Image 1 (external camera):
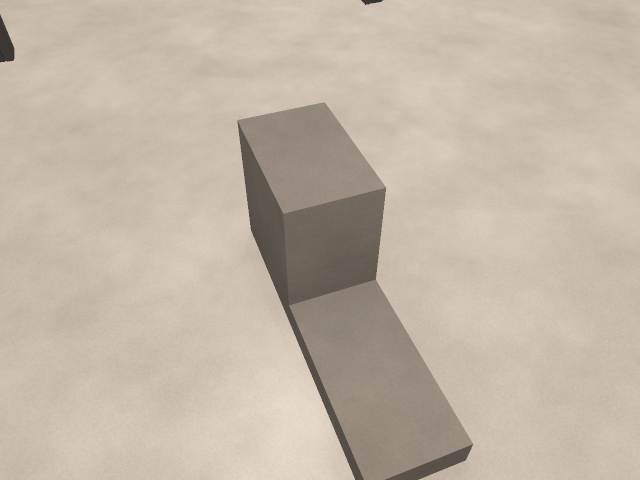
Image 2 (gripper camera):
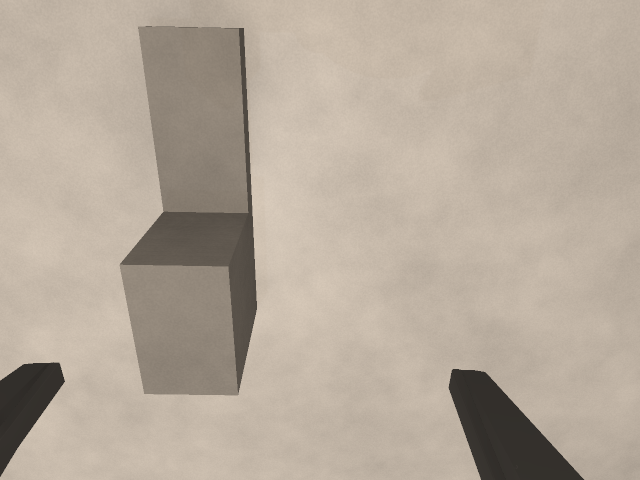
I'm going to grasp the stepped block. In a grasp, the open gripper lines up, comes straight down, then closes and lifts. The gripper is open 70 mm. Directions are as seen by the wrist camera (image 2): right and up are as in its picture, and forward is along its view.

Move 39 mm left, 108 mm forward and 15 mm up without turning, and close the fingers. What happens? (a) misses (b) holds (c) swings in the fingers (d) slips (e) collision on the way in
b

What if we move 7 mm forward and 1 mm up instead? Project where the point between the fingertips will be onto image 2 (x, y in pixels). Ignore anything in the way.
(262, 356)

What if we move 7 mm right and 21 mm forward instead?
(302, 346)
